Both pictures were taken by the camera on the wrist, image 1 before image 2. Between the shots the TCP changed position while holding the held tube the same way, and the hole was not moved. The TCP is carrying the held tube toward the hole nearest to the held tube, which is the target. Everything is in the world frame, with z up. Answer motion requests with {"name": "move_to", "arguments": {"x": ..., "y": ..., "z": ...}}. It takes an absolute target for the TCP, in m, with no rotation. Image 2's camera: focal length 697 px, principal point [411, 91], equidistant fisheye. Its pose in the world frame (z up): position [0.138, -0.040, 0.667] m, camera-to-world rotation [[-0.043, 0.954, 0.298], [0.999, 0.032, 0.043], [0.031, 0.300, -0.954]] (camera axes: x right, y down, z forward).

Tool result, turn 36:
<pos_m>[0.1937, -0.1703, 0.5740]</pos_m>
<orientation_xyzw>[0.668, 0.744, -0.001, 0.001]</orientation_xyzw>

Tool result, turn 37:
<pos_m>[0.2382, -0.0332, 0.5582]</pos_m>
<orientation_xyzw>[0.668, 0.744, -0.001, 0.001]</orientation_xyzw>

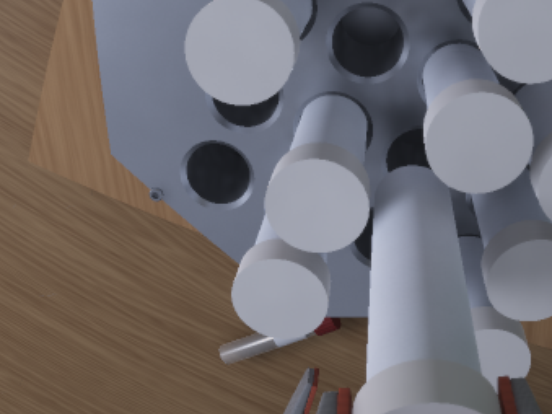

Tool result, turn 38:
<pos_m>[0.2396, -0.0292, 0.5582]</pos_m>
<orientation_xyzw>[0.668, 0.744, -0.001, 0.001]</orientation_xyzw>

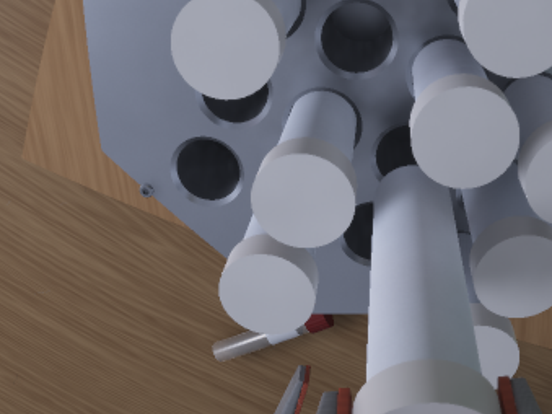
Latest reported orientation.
[0.668, 0.744, -0.001, 0.001]
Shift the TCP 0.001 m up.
{"name": "move_to", "arguments": {"x": 0.2396, "y": -0.0292, "z": 0.5592}}
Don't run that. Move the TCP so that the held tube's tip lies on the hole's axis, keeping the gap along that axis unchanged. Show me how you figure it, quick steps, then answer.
Now at [0.2396, -0.0292, 0.5582]
Move by [-0.0002, 0.0002, 0.0000]
x: 0.2396 - 0.0002 = 0.2394
y: -0.0292 + 0.0002 = -0.0290
z: 0.5582 + 0.0000 = 0.5582
Final answer: {"name": "move_to", "arguments": {"x": 0.2394, "y": -0.0290, "z": 0.5582}}
